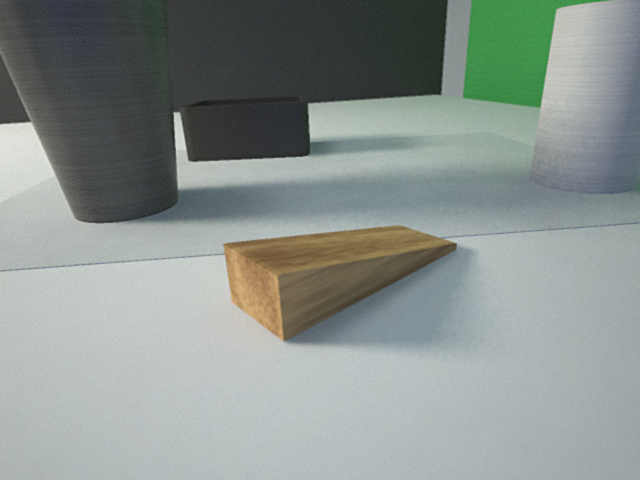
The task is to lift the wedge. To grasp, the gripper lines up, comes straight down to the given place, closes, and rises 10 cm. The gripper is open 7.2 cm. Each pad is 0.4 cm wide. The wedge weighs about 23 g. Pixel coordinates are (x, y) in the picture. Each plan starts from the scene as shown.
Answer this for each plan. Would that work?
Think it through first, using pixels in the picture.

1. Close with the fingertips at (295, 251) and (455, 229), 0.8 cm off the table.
Way in: clear.
The fingers overlap it by 0.7 cm from their tips.
They meet a corner or a slope.
That's too steep for friction to hold.
Answer: No.

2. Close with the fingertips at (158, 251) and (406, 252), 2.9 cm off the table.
Way in: clear.
Between the pads: nothing. They close 0.6 cm short of it.
Answer: No.
